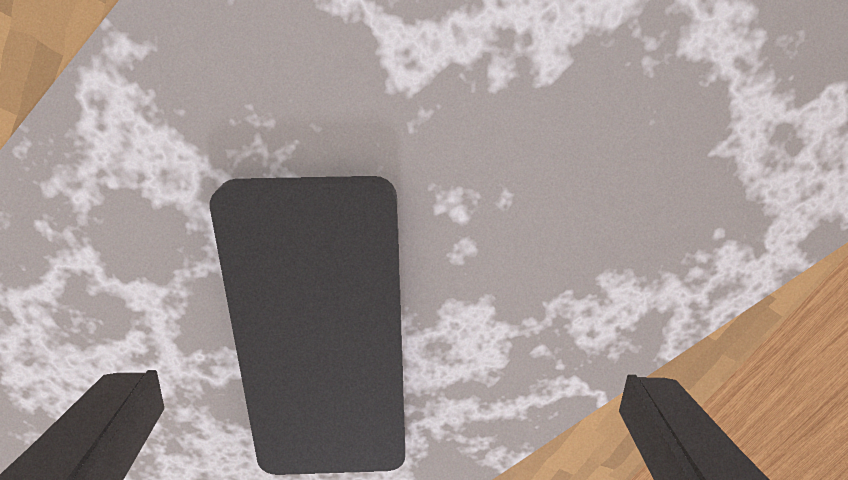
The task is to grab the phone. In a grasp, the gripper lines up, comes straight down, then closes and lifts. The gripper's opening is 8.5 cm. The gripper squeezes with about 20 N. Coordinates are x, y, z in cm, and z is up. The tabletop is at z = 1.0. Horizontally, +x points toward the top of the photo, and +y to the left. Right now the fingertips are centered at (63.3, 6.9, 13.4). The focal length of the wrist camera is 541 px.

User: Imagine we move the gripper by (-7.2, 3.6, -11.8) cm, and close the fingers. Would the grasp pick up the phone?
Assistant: Yes.

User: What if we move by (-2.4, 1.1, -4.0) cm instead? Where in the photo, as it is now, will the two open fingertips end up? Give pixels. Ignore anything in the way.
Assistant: (198, 360) and (514, 363)

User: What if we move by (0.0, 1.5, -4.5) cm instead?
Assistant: (172, 273) and (502, 279)
